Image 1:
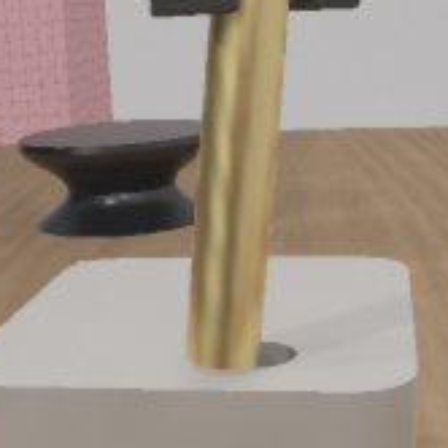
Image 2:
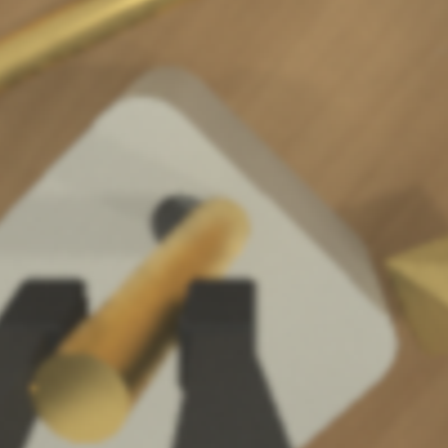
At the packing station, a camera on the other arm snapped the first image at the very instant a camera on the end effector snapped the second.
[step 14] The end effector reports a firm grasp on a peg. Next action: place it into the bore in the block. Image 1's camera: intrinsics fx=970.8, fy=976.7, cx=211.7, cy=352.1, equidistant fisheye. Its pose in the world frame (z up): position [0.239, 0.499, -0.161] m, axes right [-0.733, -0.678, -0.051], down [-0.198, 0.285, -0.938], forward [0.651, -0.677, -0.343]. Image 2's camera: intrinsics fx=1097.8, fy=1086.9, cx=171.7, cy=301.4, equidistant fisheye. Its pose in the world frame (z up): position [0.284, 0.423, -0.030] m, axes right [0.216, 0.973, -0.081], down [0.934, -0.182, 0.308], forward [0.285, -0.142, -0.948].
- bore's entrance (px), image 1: x=259, y=354
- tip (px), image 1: x=221, y=358
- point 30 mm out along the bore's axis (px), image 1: x=250, y=145
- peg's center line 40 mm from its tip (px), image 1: x=244, y=67
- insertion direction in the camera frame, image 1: [0.05, 0.94, 0.34]
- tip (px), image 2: x=219, y=227
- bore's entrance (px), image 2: x=181, y=224
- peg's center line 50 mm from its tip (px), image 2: x=144, y=319
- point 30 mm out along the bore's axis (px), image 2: x=166, y=274
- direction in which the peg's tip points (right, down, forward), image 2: [0.23, -0.30, 0.93]
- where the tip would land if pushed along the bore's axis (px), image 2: x=219, y=226
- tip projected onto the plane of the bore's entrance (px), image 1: x=222, y=365
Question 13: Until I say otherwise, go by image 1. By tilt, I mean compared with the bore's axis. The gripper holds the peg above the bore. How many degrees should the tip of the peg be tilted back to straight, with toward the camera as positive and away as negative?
-5°
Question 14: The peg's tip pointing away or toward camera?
toward
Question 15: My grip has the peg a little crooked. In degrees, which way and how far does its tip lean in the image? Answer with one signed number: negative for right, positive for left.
7°
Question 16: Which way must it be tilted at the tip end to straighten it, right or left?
right
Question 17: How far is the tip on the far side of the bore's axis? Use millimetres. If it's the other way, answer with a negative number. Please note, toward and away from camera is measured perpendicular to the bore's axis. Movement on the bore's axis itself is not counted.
-3.7
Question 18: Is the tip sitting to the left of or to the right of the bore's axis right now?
left
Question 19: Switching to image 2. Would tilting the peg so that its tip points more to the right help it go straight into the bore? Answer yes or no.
no
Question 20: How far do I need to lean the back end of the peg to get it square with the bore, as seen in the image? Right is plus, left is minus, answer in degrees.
9°
